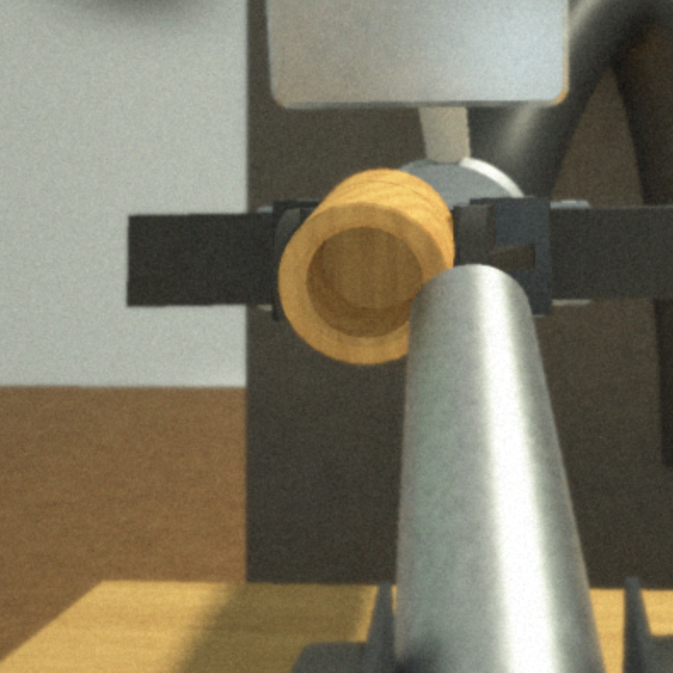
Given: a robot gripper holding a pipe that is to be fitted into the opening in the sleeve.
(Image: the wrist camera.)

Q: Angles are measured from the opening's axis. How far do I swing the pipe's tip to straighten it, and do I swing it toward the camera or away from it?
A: 10°, away from the camera

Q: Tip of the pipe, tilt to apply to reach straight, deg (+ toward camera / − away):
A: -10°

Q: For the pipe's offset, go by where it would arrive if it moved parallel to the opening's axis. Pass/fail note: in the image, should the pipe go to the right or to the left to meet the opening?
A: To the left

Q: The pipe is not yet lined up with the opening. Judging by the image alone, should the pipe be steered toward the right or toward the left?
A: Toward the left

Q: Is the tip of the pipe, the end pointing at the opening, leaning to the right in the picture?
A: No

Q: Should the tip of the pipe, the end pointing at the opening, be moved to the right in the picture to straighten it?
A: Yes

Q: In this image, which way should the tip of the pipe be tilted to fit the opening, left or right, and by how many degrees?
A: Right, 6 degrees
